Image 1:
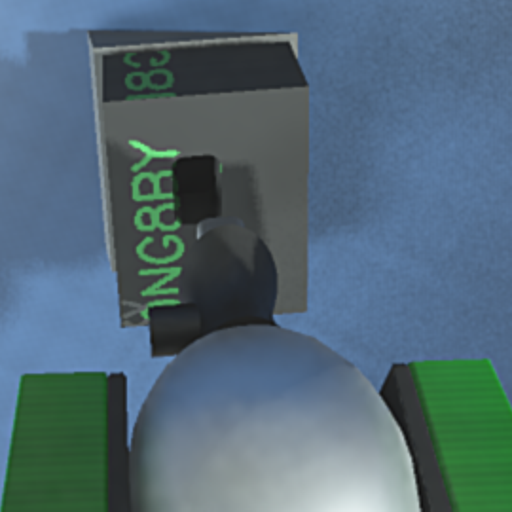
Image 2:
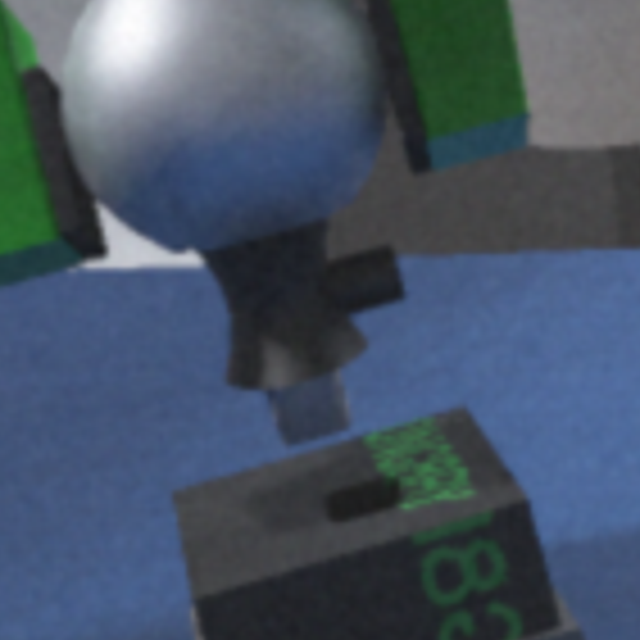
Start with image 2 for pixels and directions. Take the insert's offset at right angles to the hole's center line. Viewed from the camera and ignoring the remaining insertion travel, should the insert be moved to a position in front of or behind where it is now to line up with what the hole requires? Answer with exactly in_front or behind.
in_front

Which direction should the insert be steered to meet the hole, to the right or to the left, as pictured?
It should be steered to the right.

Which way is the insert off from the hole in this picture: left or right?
left

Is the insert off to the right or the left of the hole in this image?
The left
